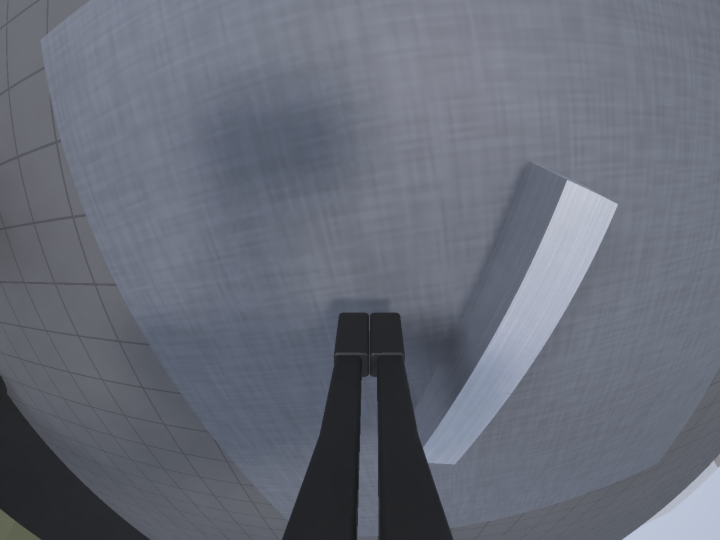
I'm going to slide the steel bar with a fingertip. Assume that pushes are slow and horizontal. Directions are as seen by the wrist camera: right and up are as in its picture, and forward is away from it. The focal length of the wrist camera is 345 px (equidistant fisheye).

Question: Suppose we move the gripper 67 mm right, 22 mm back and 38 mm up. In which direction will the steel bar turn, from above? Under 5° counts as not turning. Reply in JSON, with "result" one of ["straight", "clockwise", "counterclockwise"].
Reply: {"result": "clockwise"}
